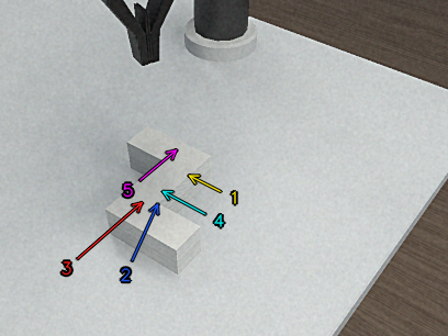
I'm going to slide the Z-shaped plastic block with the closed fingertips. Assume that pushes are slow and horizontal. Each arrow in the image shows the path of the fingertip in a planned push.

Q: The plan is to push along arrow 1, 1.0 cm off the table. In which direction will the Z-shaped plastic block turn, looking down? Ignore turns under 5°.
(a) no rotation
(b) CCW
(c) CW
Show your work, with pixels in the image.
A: The push goes from (220, 191) to (189, 175).
In the image, it goes mostly left.
The center of mass is at (162, 194).
The push's line passes above the center of mass.
Pushing left, above the center of mass, turns it counterclockwise.
Answer: b
